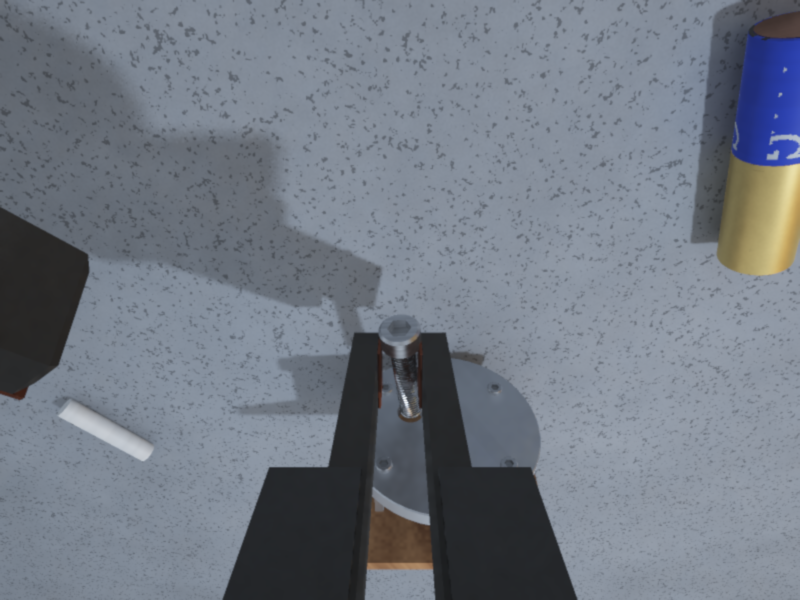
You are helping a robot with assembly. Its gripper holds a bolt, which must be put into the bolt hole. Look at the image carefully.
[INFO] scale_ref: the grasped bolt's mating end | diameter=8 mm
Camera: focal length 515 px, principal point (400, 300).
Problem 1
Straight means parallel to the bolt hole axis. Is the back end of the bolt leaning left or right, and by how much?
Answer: Left, 5°
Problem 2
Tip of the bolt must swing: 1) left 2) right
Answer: 1
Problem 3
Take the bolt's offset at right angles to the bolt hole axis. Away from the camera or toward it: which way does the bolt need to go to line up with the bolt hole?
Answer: away
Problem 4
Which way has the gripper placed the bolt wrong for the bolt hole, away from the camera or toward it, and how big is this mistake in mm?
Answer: Toward the camera, 3.6 mm.
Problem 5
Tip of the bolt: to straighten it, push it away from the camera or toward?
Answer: Toward
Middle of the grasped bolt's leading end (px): (411, 408)
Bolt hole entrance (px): (410, 411)
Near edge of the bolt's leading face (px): (410, 418)
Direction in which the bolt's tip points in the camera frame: [0.10, 0.70, 0.70]
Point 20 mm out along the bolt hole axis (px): (411, 373)
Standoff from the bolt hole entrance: 0.61 cm
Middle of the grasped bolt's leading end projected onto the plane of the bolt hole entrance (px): (410, 420)
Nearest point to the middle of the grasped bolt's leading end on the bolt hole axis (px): (410, 400)
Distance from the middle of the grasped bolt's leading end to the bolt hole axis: 0.36 cm
